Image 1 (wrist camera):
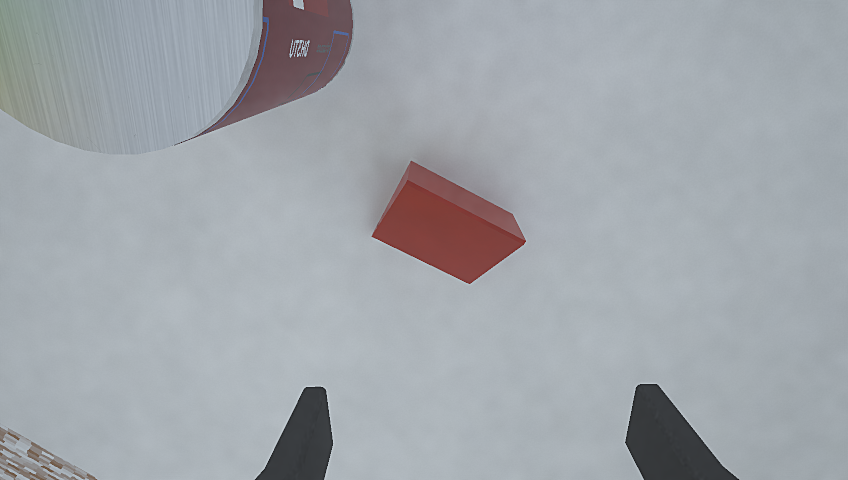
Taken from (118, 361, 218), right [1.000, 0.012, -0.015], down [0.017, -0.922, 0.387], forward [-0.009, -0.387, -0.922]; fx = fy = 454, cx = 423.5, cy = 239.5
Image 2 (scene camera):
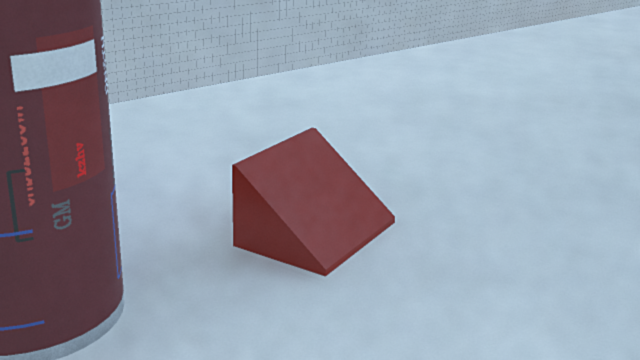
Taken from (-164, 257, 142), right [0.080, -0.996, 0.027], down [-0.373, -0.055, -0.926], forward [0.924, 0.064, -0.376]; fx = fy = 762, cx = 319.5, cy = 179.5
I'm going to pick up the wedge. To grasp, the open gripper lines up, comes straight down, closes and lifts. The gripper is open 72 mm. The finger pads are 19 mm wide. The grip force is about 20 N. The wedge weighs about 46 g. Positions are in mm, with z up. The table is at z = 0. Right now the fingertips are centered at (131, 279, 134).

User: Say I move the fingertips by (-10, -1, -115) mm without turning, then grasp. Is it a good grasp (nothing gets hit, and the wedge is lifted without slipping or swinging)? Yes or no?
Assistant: No

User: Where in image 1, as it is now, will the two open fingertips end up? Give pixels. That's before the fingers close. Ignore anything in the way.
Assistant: (358, 238) and (509, 236)

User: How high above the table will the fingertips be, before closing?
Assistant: 19 mm

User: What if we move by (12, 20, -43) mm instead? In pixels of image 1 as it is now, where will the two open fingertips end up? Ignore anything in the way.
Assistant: (391, 266) and (624, 263)

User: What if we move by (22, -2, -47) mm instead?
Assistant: (422, 319) and (637, 316)

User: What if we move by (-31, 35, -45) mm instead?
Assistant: (250, 217) and (488, 213)

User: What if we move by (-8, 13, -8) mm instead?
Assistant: (299, 350) and (592, 347)
